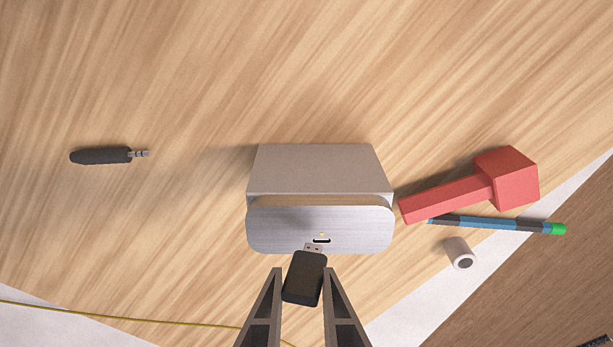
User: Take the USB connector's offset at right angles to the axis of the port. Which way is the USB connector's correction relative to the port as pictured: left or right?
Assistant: Right
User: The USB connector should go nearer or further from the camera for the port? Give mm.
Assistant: Further, 4 mm.
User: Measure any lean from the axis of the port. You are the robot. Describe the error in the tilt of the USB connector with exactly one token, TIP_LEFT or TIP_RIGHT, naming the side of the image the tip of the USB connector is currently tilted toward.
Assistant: TIP_RIGHT
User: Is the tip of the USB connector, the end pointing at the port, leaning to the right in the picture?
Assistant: Yes
